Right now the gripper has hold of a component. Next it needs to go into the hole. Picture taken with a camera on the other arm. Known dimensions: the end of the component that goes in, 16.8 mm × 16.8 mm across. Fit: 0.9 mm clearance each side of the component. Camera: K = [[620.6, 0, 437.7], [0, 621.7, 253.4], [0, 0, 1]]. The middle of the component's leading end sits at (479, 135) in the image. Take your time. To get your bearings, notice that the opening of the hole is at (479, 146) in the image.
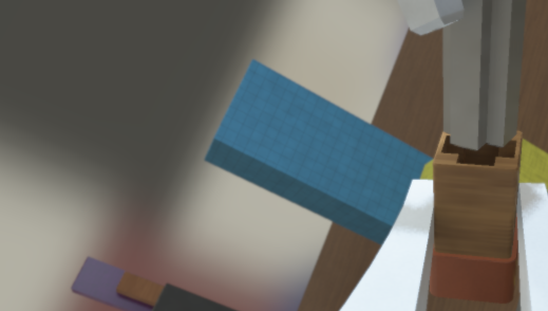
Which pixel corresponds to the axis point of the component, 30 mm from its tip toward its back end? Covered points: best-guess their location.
(483, 13)
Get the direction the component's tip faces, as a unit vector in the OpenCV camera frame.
[0.01, 0.80, 0.60]
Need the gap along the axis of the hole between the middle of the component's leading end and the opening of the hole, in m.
0.003 m
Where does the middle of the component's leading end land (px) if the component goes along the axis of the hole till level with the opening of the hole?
(479, 147)
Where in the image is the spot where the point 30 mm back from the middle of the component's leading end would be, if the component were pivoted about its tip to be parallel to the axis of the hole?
(483, 14)
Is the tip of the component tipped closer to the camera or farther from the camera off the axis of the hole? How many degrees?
Closer, 1 degree
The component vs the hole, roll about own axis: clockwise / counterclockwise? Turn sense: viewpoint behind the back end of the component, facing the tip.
Clockwise
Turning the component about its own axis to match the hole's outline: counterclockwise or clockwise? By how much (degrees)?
Counterclockwise, 21 degrees
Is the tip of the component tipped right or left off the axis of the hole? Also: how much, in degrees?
0 degrees
